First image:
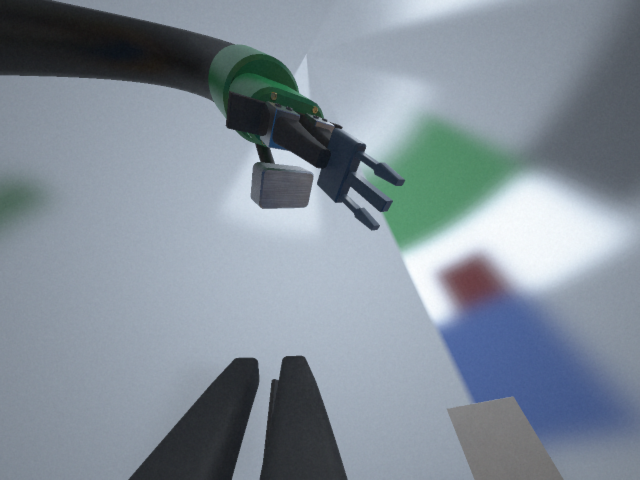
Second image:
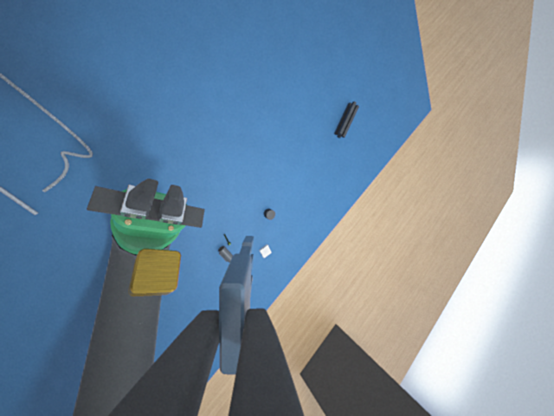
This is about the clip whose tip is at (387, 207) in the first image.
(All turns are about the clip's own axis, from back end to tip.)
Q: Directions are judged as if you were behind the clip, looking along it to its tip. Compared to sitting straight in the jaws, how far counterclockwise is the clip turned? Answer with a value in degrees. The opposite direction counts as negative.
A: -4

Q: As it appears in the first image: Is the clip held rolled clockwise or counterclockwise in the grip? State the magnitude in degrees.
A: 4° counterclockwise

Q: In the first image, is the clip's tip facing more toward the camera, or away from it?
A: toward

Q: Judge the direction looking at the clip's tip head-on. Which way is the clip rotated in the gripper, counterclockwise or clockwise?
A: counterclockwise

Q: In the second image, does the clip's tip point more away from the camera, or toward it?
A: away

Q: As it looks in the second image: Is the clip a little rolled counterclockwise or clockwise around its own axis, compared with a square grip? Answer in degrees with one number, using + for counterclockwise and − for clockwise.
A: -4
